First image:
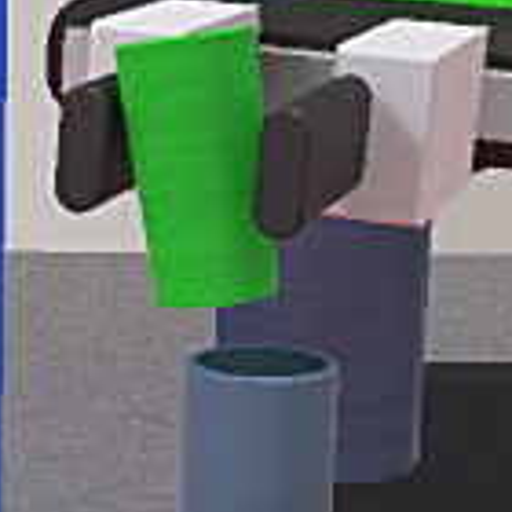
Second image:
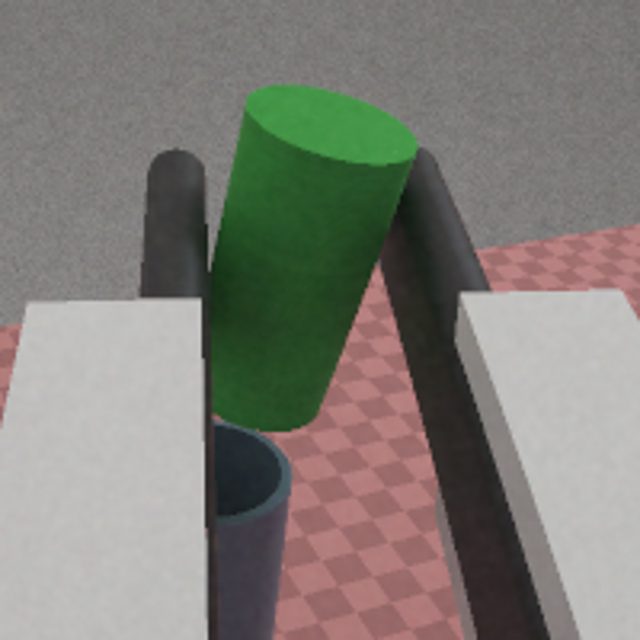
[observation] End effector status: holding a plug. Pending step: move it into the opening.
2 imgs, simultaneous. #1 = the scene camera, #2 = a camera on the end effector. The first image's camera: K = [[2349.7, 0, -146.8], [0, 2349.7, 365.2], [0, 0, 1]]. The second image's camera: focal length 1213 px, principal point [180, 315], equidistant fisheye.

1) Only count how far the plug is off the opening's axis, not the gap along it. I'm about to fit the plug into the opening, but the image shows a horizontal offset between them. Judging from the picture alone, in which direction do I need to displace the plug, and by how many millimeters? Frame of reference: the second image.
Left, 6.4 mm.
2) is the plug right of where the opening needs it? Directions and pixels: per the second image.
yes
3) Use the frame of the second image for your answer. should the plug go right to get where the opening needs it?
no
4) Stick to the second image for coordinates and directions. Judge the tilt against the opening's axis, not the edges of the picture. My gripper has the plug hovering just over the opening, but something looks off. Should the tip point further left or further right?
Further right.
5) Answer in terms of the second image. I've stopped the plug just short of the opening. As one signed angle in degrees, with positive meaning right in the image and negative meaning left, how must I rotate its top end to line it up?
-10°
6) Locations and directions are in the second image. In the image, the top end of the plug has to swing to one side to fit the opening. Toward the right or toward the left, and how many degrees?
Toward the left, 10°
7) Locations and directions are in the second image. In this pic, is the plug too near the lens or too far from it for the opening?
Too far
